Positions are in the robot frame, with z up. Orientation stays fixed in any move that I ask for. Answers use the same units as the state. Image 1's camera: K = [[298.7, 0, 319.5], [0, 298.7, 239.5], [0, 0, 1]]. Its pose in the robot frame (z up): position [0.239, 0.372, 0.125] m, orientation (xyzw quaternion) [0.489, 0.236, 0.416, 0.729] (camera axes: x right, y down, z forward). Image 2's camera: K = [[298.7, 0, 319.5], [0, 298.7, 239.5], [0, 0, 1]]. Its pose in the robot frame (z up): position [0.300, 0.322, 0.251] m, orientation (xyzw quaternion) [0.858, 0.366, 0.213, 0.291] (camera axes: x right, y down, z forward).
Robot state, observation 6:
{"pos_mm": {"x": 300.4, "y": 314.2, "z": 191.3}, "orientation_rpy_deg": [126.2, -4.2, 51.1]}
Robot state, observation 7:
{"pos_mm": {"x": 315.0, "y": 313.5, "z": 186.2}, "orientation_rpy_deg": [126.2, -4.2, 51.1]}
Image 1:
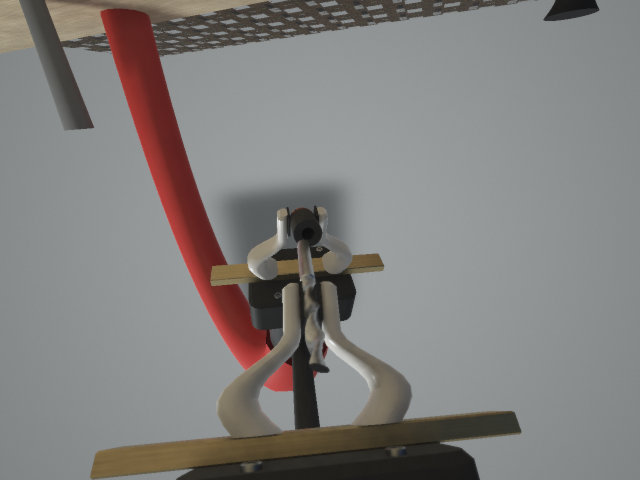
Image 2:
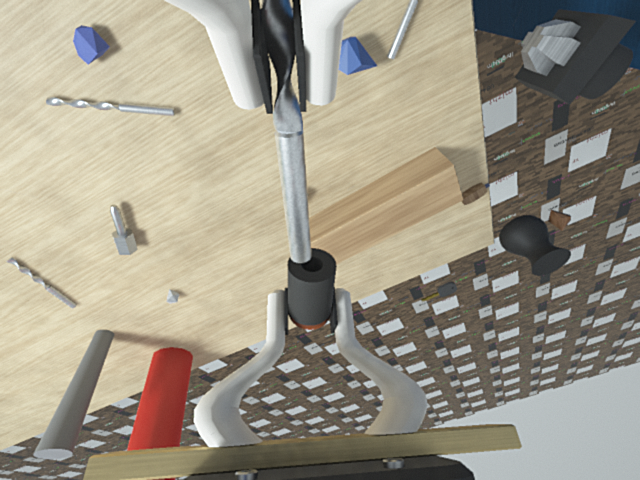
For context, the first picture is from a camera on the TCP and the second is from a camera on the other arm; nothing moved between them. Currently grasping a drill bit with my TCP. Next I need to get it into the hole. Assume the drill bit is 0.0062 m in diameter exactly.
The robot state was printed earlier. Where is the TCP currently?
{"x": 315.0, "y": 313.5, "z": 186.2}
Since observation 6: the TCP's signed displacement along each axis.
{"x": 14.6, "y": -0.7, "z": -5.1}
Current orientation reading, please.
[126.2, -4.2, 51.1]
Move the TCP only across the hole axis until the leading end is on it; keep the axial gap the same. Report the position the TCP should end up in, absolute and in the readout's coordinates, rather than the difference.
{"x": 317.7, "y": 316.2, "z": 183.0}
